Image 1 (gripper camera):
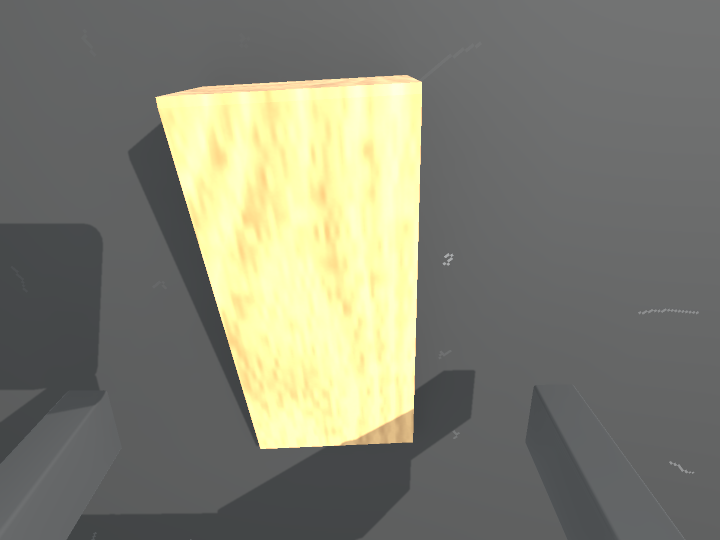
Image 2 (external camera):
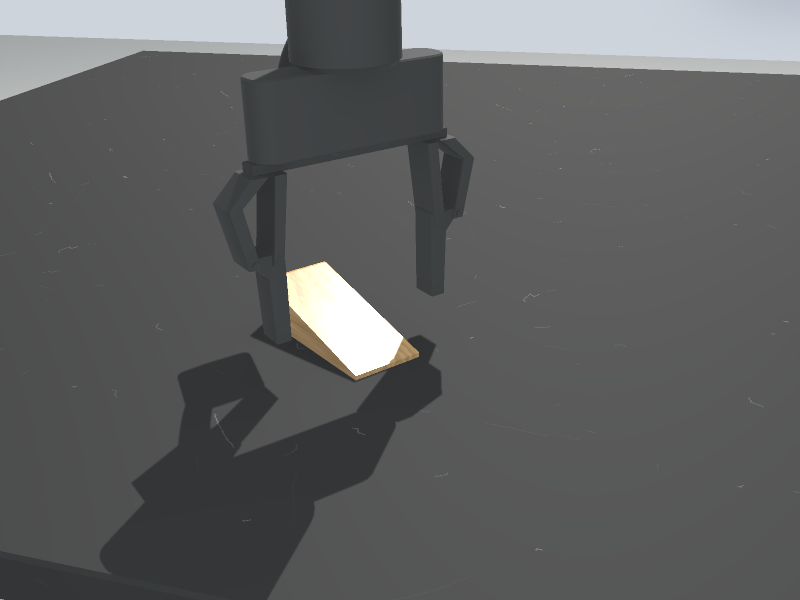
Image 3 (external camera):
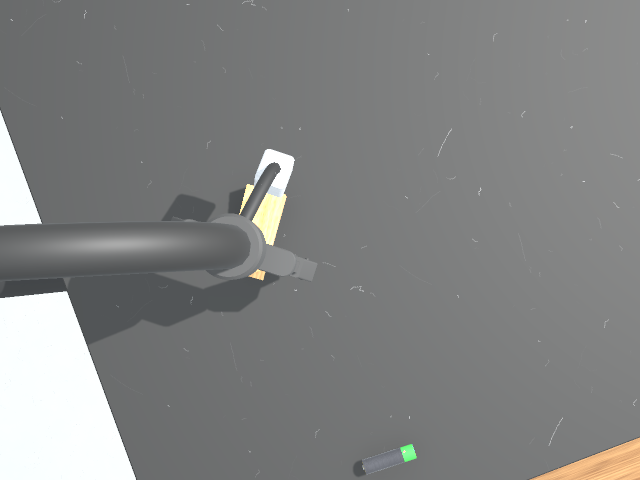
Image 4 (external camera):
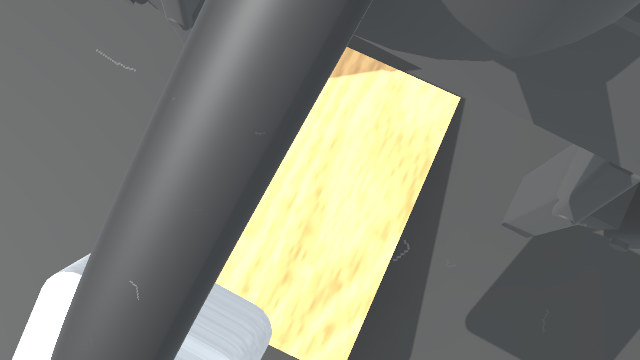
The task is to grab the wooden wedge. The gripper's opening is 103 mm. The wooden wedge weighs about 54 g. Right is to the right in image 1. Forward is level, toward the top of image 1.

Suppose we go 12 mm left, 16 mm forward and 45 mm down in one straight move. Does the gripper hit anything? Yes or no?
Yes
